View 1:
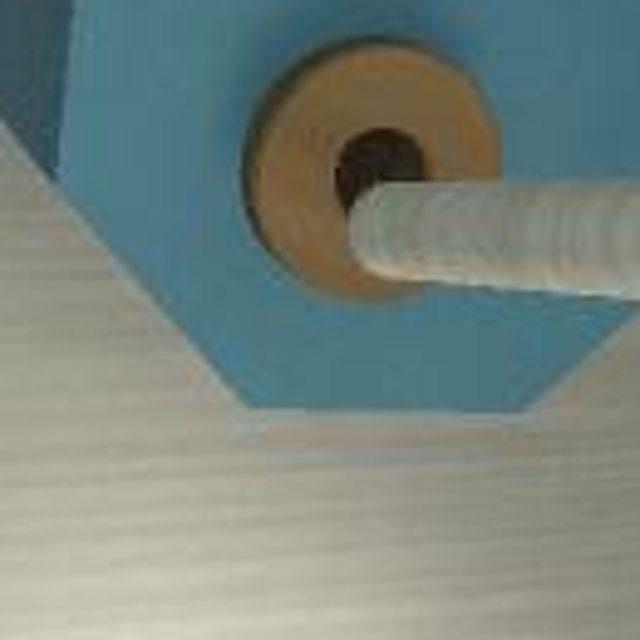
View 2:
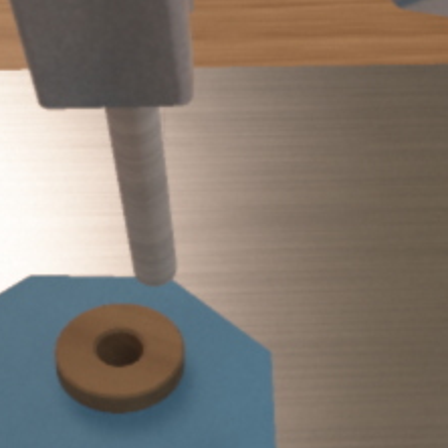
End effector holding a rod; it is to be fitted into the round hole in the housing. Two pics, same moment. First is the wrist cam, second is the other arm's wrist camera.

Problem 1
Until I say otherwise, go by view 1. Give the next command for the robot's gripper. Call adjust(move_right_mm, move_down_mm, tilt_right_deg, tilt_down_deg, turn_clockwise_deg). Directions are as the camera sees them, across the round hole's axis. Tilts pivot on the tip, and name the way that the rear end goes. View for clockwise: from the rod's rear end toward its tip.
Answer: adjust(5.6, 0.9, -5, 13, 0)
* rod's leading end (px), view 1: [391, 229]
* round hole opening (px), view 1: [382, 176]
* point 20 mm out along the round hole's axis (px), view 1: [485, 245]
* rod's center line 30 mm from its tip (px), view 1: [631, 238]
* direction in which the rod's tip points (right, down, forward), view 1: [-0.40, -0.02, 0.92]
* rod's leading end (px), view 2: [155, 268]
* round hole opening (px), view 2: [119, 347]
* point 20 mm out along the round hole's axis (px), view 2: [115, 252]
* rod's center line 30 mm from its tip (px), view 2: [135, 134]
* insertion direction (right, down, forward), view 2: [-0.02, 0.72, 0.70]
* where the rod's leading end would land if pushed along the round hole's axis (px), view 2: [156, 348]
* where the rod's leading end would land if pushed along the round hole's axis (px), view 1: [312, 171]
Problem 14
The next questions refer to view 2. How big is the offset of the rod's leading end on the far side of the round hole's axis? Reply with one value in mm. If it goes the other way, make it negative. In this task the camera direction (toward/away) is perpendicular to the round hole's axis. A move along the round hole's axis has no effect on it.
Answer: 0
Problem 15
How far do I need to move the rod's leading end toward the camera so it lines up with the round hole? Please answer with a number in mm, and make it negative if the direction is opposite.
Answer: 0
